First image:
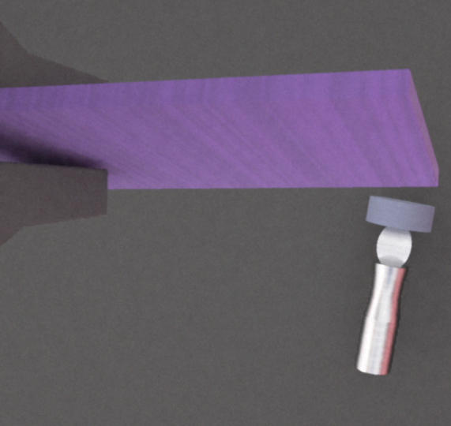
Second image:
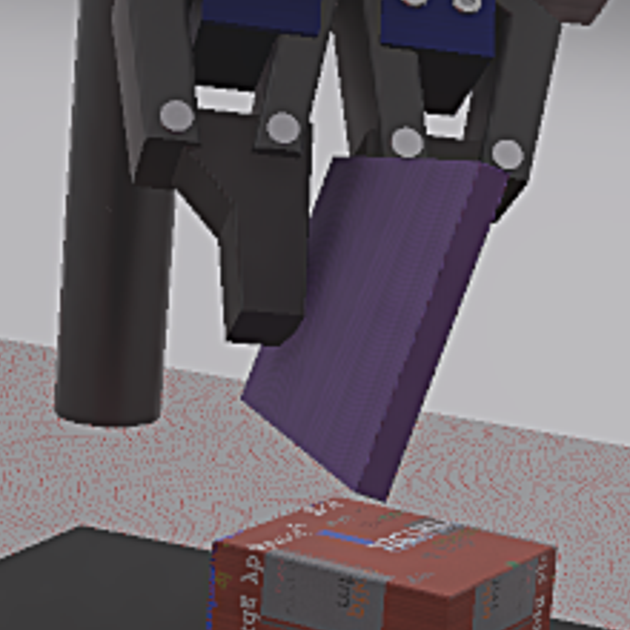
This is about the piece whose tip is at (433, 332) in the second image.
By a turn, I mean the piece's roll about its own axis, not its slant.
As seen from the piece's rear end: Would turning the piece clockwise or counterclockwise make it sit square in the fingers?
Clockwise
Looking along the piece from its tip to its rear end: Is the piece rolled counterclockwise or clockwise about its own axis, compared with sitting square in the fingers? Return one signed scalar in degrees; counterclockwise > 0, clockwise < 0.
-15
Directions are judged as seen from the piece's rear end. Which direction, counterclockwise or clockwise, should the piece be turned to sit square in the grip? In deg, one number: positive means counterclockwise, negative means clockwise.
-15
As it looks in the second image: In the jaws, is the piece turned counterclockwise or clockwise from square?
Clockwise
